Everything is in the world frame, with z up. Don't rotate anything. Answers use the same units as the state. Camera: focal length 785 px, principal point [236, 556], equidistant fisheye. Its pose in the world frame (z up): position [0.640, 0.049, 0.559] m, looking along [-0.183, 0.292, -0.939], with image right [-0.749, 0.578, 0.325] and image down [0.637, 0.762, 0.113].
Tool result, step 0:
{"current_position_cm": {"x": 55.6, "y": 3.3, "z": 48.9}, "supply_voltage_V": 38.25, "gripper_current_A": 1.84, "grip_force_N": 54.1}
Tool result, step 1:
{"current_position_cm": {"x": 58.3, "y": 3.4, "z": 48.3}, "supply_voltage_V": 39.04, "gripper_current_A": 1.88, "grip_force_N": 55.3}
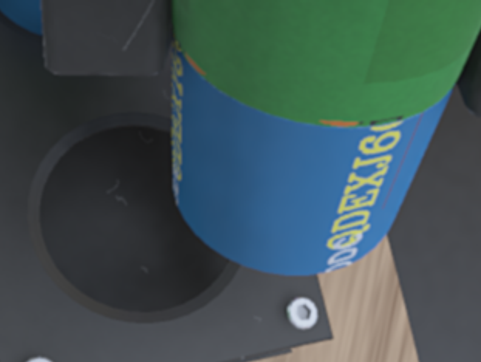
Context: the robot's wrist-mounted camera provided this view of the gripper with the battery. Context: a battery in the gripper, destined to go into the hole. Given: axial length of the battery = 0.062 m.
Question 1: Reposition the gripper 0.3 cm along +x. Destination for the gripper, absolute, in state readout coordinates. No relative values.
{"x": 58.6, "y": 3.4, "z": 48.3}
